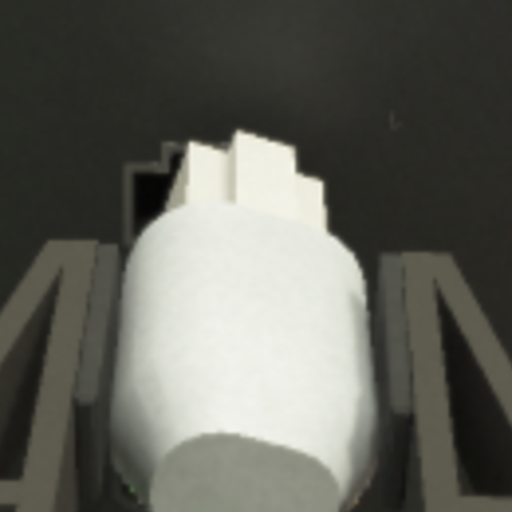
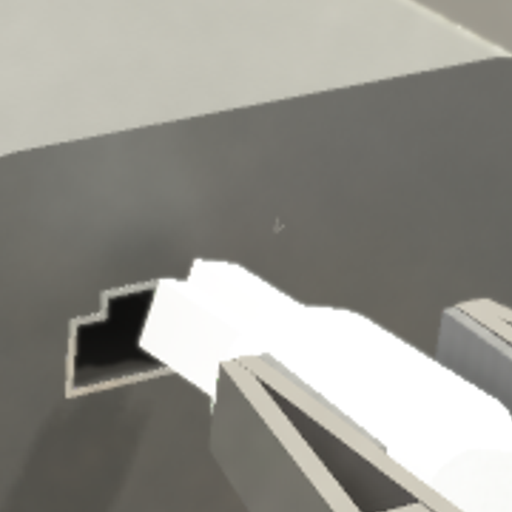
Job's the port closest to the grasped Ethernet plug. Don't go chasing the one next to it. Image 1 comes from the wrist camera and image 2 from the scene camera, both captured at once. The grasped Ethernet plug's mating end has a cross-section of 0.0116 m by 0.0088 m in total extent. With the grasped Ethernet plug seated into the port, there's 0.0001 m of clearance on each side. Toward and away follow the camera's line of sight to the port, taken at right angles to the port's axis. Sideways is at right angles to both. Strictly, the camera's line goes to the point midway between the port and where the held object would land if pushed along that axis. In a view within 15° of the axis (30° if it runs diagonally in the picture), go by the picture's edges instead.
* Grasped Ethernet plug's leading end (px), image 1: (243, 193)
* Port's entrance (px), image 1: (199, 207)
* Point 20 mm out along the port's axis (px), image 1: (188, 337)
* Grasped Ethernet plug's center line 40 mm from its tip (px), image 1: (245, 492)
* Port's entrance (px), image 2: (127, 345)
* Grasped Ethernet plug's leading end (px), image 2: (195, 316)
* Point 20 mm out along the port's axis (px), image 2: (245, 437)
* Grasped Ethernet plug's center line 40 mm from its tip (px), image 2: (470, 498)
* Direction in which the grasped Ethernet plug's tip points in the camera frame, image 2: [-0.50, -0.44, 0.75]
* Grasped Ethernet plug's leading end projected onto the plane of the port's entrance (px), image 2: (164, 293)
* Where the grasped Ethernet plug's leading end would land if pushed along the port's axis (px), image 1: (244, 161)

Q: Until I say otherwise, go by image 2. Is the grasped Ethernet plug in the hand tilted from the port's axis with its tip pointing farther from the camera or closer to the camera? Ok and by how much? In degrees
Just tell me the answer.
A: 0°

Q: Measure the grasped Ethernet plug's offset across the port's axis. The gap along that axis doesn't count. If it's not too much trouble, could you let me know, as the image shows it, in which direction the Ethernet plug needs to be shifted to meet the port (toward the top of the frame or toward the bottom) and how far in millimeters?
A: Toward the bottom of the frame, 6.1 mm

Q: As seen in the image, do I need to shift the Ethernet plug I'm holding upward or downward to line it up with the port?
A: downward

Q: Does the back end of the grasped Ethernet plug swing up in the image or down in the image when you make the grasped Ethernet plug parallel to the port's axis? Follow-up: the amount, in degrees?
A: Down, 2°

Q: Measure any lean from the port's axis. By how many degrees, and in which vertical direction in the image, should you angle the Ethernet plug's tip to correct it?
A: 2° up

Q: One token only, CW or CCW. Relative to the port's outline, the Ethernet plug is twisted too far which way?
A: CW

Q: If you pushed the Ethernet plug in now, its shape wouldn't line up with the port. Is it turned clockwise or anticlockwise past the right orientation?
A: It's turned clockwise past it.

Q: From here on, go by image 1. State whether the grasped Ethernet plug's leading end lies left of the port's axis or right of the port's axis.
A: Right

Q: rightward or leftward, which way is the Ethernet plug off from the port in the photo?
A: rightward

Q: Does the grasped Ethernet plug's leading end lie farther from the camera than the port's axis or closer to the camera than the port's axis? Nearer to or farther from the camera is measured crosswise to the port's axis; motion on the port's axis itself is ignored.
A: Closer

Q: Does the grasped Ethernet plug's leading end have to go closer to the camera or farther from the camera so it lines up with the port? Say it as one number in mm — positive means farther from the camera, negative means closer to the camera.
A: 4.9
